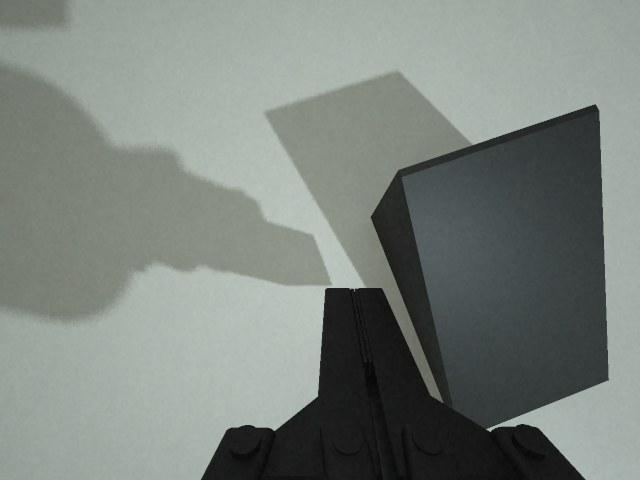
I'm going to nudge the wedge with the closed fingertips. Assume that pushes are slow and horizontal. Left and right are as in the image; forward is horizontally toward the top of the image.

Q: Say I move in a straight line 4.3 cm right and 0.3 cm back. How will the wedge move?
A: It slides, and turns counterclockwise by about 35° (seen from above).

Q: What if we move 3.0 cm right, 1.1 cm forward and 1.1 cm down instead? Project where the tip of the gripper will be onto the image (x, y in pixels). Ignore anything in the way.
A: (439, 274)

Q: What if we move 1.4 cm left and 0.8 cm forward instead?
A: (307, 282)
